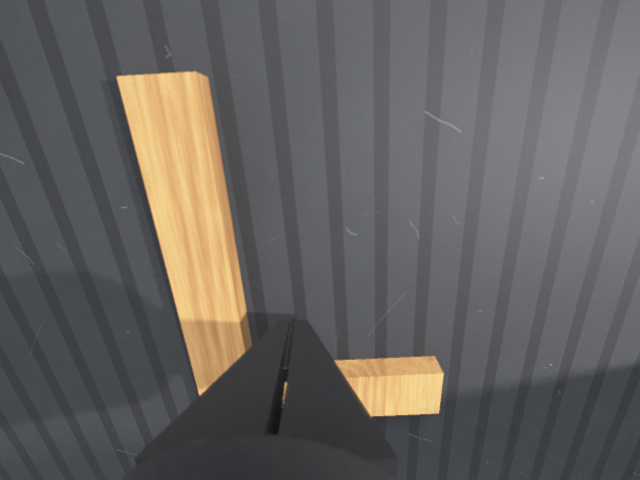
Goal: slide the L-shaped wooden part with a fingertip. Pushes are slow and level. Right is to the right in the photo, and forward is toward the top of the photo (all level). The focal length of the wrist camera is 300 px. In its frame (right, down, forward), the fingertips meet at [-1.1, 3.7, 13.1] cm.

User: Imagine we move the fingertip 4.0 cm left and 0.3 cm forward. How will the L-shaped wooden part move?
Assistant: It slides along with almost no turn.
